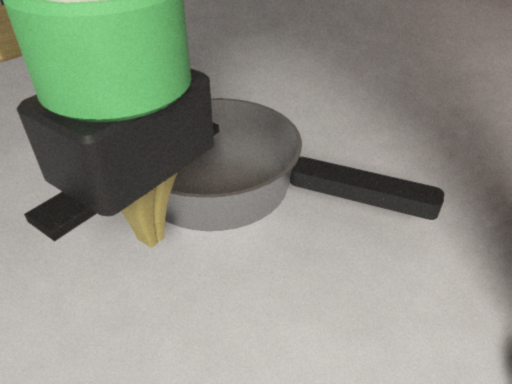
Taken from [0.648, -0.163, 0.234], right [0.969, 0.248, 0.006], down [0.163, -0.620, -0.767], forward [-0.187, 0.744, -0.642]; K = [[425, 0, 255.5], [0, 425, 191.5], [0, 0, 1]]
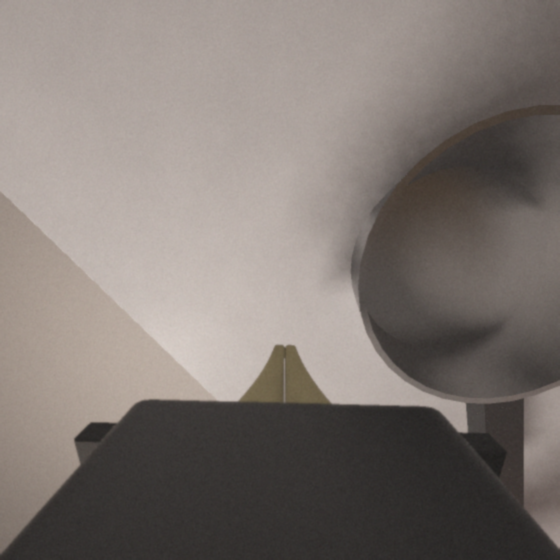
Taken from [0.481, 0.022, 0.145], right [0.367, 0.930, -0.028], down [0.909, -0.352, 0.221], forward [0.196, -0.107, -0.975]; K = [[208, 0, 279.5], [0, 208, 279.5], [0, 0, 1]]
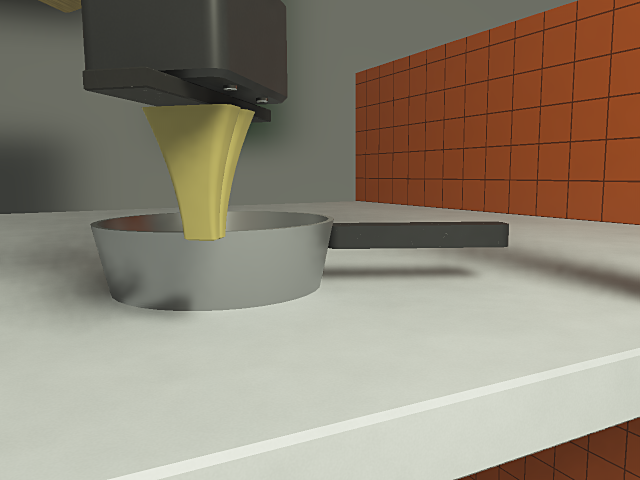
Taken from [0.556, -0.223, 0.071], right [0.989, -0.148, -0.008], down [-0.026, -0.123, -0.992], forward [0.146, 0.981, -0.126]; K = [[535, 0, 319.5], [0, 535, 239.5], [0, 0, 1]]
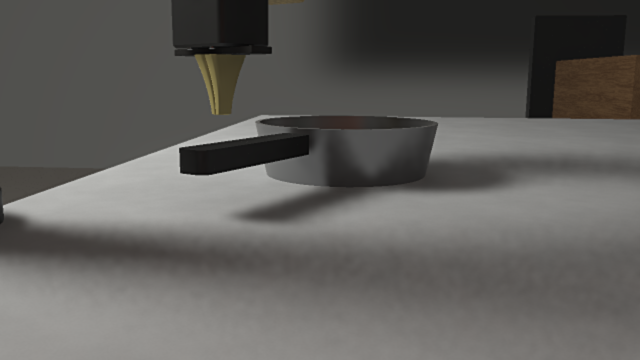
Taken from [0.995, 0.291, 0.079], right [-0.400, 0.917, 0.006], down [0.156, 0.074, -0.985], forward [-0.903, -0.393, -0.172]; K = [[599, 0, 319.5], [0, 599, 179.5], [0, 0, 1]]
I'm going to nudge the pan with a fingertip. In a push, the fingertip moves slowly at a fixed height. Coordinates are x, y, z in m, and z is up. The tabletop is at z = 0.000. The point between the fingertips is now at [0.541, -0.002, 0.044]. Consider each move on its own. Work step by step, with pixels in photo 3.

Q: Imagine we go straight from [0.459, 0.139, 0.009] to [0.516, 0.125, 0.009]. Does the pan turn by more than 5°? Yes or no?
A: Center of mass: [231, 262]
Path: [91, 268] to [178, 269]
Looking along the push, its line passes 0.001 m left of the center of mass.
That leaves almost no lever to turn it.
Answer: No

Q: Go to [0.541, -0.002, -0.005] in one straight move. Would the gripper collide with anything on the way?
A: Path of the gripper's tip: [205, 239] to [209, 354]
Height above the table: 0.044 m to -0.005 m
After 0.044 m, a finger hits the table at [204, 339].
Answer: Yes
